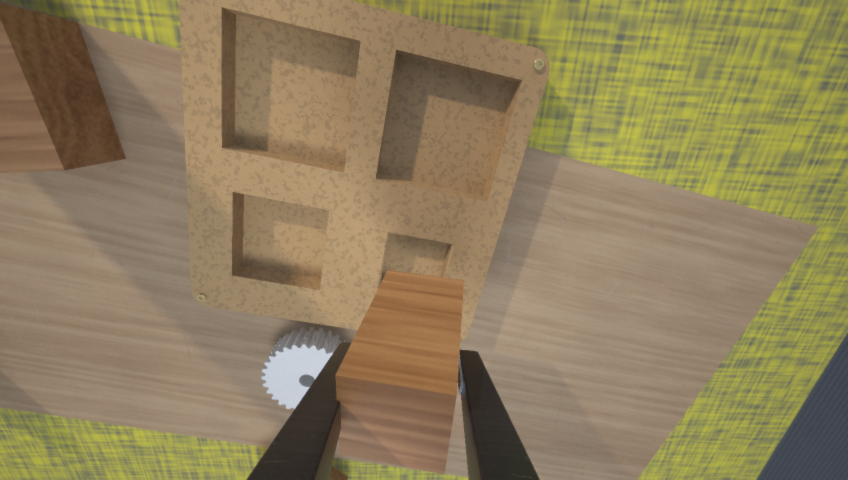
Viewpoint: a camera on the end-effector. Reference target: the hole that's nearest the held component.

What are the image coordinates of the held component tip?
x=422, y=306

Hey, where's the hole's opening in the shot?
x=414, y=268

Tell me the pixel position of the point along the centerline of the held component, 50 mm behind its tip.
x=397, y=410

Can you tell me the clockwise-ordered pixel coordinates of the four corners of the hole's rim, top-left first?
x=389, y=234, x=452, y=245, x=438, y=299, x=379, y=289

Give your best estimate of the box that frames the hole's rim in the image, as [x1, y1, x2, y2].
[379, 234, 452, 299]

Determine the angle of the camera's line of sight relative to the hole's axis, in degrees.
26°

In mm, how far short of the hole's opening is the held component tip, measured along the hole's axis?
32 mm

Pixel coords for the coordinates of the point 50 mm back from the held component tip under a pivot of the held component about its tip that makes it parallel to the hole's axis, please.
x=427, y=407

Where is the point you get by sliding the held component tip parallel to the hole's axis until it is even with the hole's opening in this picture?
x=421, y=271

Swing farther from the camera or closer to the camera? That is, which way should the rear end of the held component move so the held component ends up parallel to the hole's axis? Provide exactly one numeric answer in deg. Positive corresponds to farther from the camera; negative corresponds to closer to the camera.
-2

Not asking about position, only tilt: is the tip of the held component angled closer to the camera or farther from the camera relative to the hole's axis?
closer

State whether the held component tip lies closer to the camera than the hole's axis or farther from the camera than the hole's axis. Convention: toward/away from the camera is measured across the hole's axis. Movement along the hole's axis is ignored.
farther

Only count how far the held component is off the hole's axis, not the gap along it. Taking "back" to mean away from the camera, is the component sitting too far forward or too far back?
too far back

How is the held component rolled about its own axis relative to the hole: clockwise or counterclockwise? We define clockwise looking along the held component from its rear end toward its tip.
counterclockwise

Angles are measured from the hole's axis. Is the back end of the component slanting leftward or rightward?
It slants leftward.
